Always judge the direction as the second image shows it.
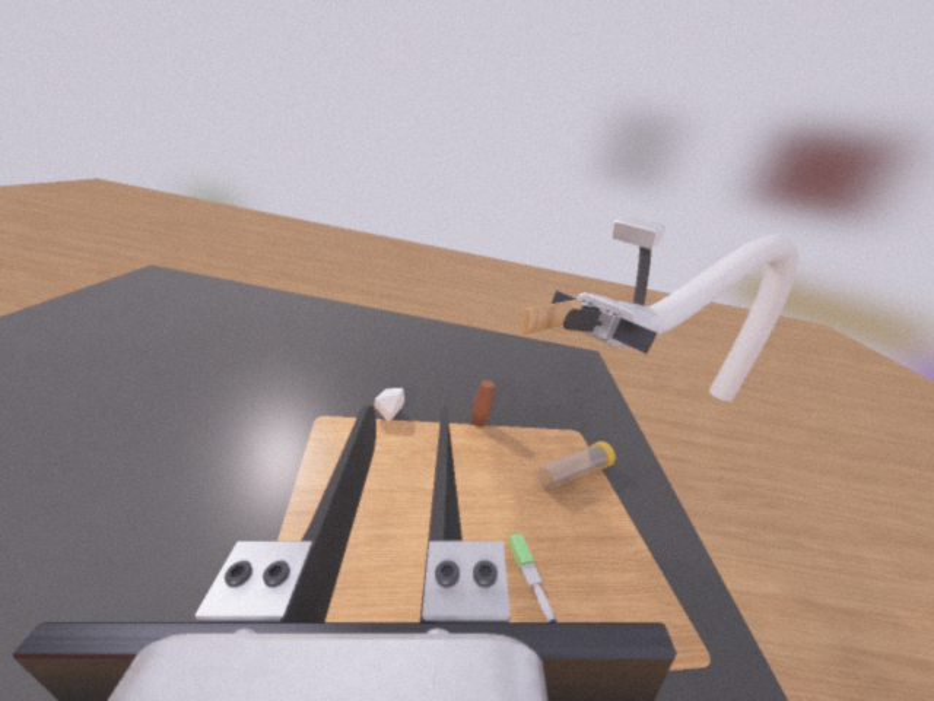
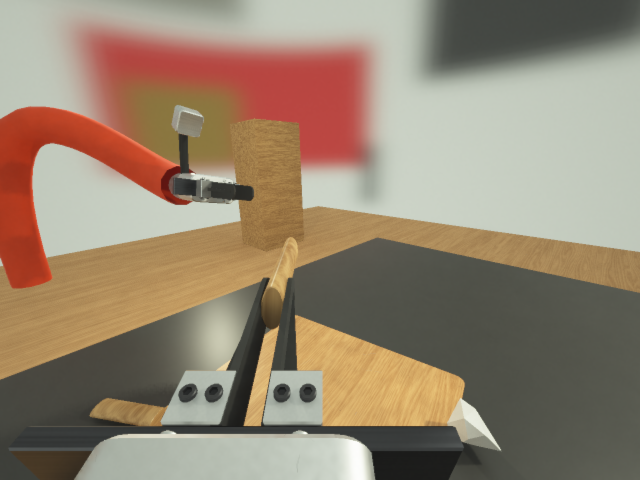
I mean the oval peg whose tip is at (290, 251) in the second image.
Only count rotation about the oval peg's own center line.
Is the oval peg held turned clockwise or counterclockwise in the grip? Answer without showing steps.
clockwise
